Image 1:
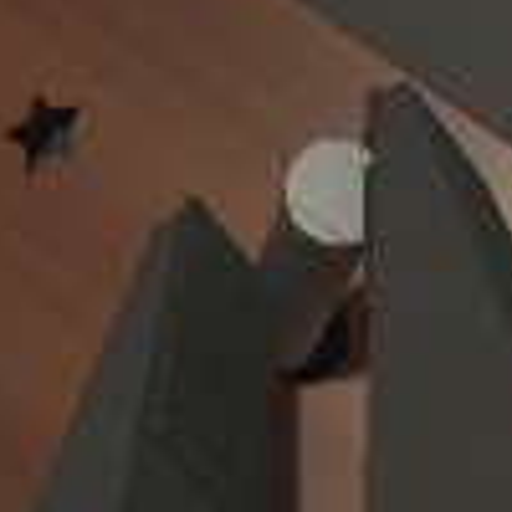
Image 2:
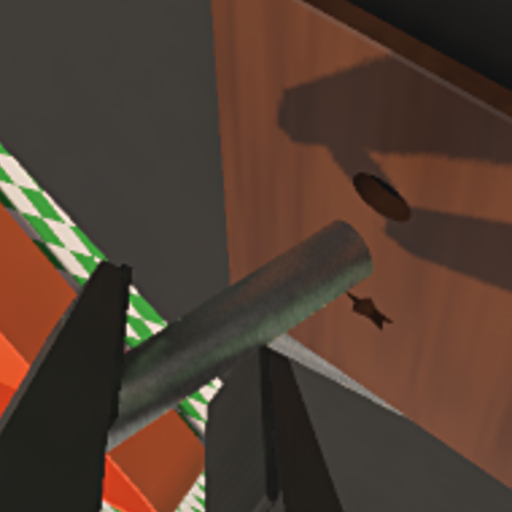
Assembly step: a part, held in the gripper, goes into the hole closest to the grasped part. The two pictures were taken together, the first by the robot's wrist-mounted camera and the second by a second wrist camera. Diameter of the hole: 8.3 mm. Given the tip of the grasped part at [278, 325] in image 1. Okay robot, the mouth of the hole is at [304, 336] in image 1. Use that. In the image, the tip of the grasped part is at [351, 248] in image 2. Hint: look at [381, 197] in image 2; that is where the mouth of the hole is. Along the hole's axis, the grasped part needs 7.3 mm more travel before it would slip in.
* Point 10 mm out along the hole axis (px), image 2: [335, 261]
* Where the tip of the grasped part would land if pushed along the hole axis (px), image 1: [295, 336]
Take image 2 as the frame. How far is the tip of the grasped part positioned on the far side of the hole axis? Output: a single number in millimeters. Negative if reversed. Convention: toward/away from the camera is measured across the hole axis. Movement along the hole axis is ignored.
0.6
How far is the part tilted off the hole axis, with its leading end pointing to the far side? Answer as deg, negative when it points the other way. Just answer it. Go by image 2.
7
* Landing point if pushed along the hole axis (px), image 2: [384, 202]
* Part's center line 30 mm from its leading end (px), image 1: [324, 221]
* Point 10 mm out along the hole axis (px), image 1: [281, 321]
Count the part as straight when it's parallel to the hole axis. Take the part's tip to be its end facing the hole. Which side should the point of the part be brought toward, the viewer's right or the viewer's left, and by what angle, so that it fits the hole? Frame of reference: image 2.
The viewer's left, 18°
